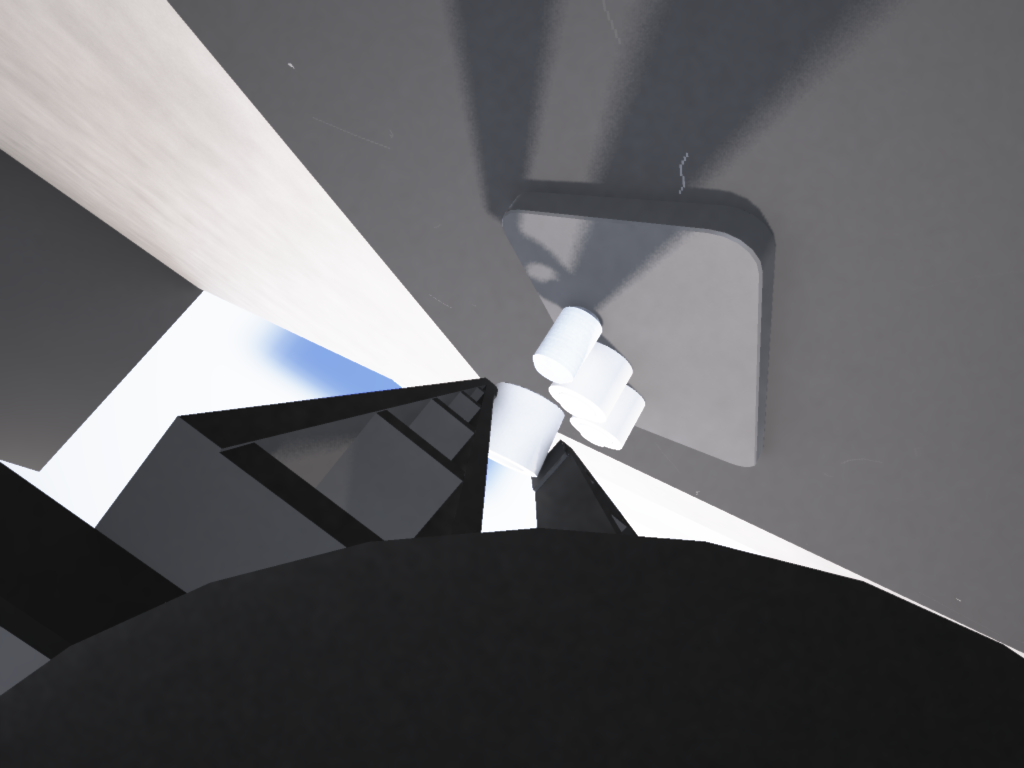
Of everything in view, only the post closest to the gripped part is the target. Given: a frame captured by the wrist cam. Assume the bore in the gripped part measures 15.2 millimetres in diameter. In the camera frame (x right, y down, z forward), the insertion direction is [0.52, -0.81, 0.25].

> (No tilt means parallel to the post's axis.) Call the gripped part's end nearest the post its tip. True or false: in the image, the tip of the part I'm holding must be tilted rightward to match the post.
True
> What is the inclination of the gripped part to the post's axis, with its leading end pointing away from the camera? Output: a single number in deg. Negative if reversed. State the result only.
0
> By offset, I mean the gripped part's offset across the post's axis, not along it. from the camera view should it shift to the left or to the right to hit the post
to the right
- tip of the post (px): (549, 373)
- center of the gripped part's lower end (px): (530, 400)
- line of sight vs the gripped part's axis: 76°
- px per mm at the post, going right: 3.2
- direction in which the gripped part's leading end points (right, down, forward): [0.43, -0.87, 0.25]
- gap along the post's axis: 10.2 mm
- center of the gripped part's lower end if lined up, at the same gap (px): (532, 400)
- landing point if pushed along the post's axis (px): (547, 373)
